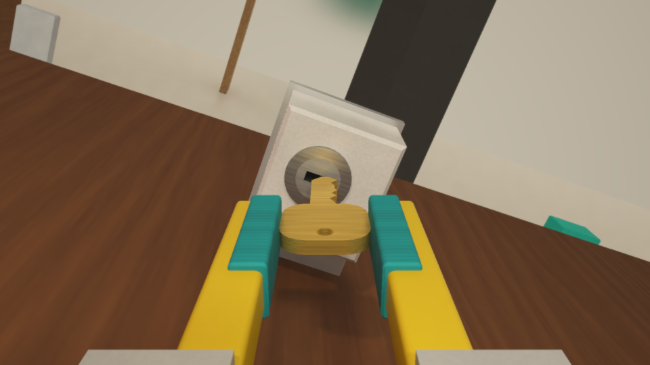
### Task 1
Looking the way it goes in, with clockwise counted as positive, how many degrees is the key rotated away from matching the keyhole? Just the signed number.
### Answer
-20

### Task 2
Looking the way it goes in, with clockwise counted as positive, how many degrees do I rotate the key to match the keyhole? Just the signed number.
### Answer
+20

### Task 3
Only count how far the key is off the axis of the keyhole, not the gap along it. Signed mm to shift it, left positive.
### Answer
2 mm
